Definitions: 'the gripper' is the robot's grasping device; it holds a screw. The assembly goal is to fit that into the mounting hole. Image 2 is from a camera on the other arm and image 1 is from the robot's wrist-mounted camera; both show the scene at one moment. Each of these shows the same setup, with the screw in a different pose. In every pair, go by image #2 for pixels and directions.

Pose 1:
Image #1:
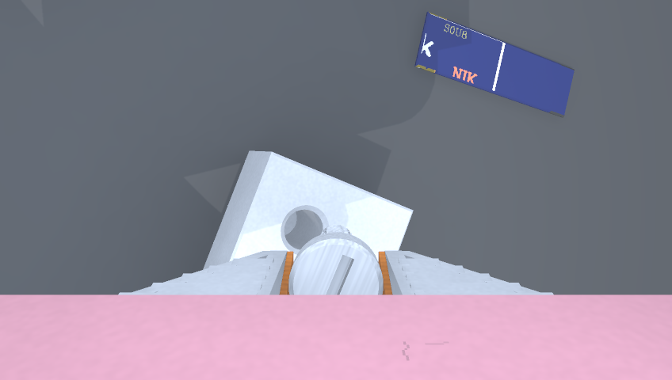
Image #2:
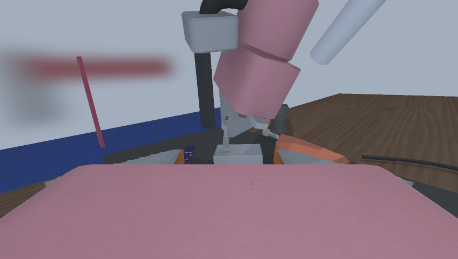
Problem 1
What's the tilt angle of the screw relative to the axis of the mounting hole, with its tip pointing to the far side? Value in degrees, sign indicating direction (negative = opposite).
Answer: 21
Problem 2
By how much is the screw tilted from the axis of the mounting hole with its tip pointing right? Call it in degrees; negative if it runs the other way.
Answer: -7
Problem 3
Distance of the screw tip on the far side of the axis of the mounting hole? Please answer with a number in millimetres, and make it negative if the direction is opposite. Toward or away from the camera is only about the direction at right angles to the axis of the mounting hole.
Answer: 6.0
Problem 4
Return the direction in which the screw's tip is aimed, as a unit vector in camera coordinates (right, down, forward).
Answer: [-0.08, 0.80, 0.59]

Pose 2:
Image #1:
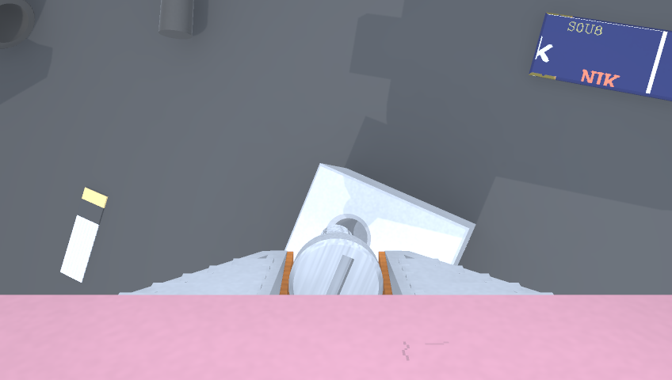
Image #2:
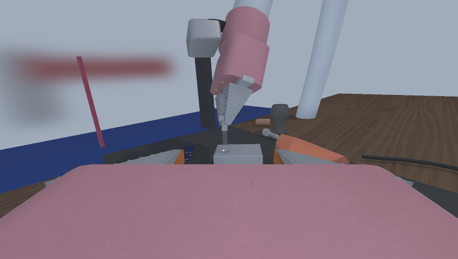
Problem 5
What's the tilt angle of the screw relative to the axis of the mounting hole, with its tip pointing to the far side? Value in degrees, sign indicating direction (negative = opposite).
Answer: -19
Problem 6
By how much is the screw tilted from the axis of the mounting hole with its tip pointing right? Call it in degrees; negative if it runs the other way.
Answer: -1
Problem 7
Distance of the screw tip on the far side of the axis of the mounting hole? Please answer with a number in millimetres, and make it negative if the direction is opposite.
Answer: 0.0
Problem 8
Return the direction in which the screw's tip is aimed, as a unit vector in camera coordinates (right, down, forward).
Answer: [0.04, 1.00, -0.05]

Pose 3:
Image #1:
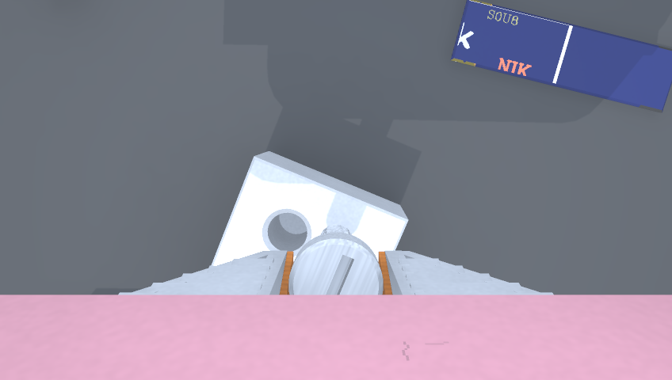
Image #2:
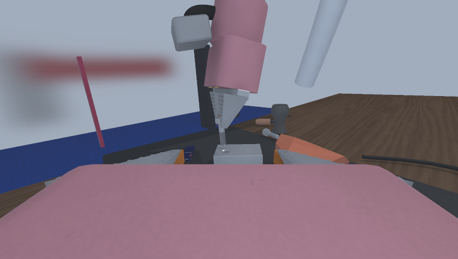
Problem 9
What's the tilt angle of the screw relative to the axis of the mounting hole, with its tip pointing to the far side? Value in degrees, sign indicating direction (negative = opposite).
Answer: -1
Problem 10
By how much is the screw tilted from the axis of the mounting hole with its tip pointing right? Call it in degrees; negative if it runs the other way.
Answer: 2
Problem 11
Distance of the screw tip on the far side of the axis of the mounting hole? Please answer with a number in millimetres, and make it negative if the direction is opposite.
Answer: 11.6
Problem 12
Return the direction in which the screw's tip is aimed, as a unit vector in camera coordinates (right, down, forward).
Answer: [0.09, 0.96, 0.26]

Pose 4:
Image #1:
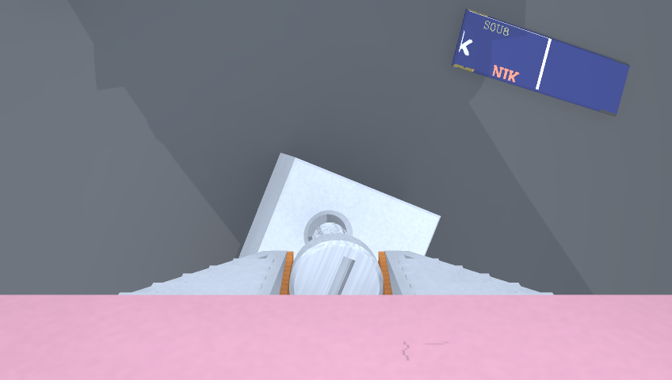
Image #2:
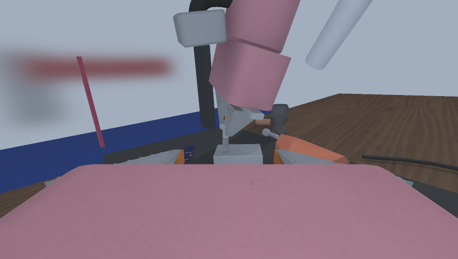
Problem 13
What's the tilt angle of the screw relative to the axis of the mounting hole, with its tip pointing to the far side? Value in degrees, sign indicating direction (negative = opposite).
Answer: 12
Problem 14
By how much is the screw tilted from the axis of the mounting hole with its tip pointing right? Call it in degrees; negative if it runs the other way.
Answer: -3
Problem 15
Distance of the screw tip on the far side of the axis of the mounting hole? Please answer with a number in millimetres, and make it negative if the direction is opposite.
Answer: -0.6
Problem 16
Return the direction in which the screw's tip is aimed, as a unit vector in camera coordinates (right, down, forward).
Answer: [-0.02, 0.88, 0.47]

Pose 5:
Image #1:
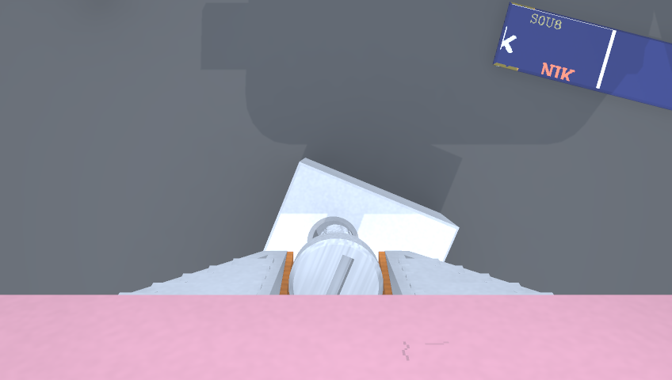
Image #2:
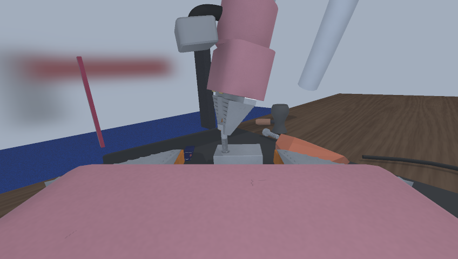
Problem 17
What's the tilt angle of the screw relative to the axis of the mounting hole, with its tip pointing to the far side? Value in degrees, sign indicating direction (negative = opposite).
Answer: 0
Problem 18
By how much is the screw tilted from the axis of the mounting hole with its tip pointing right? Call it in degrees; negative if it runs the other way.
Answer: 0
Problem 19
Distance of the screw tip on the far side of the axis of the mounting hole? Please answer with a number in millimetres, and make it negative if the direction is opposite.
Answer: 0.6
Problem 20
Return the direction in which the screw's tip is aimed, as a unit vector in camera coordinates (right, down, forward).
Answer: [0.05, 0.96, 0.28]
